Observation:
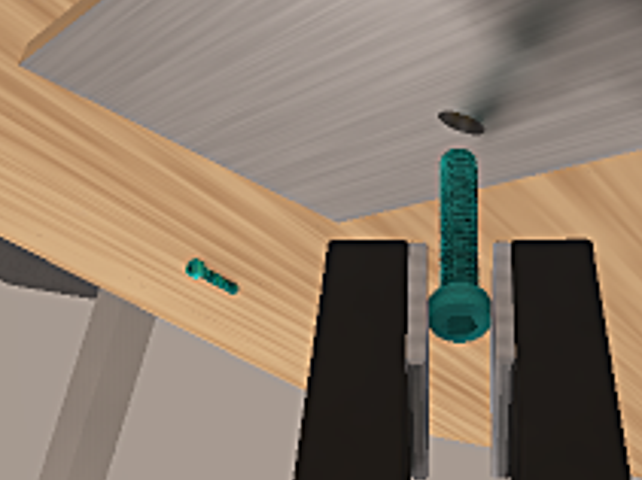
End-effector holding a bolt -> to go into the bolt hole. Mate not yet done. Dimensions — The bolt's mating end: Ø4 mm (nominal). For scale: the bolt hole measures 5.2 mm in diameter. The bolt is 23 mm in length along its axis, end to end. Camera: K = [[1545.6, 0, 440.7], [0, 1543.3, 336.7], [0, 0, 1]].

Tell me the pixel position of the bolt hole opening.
(461, 123)
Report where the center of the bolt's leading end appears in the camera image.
(458, 160)
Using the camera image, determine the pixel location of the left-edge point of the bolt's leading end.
(440, 157)
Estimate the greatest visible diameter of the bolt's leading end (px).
37 px
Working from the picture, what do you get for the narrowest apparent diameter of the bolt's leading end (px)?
27 px
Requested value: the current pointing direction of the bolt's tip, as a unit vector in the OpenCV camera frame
[0.00, -0.78, 0.63]
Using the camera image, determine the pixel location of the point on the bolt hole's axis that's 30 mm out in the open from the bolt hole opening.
(366, 388)
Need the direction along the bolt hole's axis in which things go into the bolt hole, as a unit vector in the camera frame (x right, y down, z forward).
[0.32, -0.92, 0.22]
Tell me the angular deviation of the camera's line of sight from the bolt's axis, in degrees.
44.6°
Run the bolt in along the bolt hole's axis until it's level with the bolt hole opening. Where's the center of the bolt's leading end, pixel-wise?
(465, 139)
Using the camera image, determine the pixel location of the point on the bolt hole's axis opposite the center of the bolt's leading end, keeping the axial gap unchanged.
(454, 144)
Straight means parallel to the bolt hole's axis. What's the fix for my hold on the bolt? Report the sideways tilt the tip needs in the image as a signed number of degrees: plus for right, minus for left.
13.9°
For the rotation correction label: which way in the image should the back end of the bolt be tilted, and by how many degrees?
Left, 13.9°
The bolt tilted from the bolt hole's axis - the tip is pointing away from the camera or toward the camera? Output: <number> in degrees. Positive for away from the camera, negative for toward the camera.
+28.3
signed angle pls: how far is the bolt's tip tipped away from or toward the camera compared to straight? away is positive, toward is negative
+28.3°
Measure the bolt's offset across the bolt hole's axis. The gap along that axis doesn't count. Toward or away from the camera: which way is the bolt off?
Away from the camera
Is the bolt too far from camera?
Yes
